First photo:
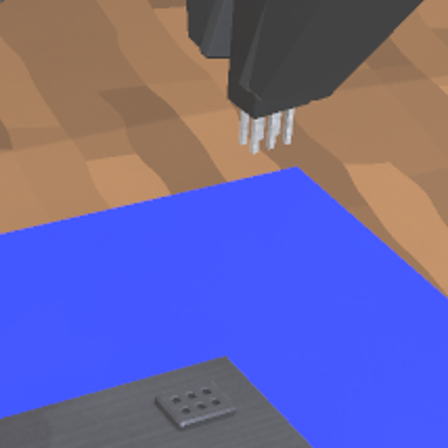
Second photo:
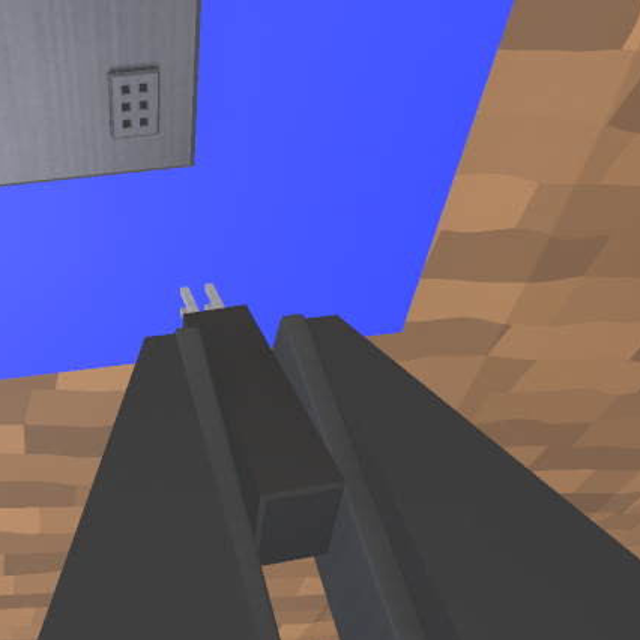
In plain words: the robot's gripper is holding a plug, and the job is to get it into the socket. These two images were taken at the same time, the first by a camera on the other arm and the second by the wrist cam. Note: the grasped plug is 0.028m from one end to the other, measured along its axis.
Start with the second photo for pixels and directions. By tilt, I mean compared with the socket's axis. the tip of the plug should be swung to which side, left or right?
right

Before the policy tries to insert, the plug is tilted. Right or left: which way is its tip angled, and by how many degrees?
Left, 4 degrees

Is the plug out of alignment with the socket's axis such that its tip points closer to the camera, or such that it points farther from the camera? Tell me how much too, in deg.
Farther, 3°

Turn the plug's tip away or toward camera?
toward

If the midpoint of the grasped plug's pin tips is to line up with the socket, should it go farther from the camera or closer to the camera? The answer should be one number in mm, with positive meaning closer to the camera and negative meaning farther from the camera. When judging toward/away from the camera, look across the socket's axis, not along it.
3.2
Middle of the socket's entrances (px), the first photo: (196, 400)
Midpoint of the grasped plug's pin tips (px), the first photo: (264, 142)
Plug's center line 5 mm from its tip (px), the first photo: (267, 108)
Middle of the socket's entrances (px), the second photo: (135, 106)
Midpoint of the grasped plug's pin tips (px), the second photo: (195, 308)
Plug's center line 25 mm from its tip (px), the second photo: (282, 496)
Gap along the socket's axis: 42.2 mm
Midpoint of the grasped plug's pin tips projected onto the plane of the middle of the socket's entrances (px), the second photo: (136, 127)
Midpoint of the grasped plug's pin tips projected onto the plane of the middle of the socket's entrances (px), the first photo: (214, 394)

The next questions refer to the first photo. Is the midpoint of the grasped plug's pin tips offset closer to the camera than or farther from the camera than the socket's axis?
Farther

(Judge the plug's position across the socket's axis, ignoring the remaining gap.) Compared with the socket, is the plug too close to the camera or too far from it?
Too far

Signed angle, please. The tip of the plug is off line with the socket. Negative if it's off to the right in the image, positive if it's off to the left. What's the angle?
-5°
